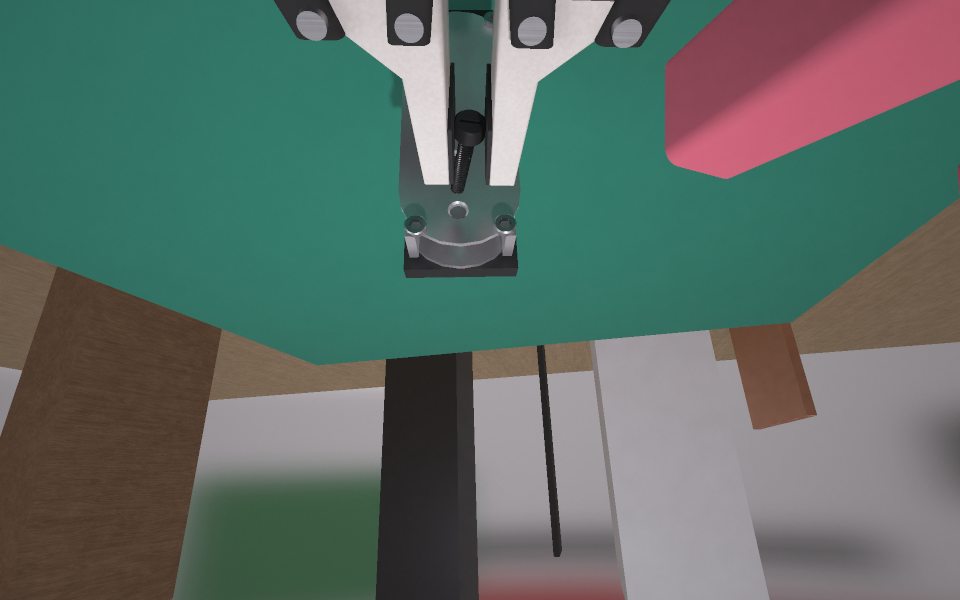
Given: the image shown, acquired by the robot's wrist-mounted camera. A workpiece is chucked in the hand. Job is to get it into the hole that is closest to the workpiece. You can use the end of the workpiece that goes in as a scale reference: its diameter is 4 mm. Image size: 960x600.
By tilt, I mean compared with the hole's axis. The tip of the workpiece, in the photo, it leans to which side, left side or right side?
left
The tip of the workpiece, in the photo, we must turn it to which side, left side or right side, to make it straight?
right
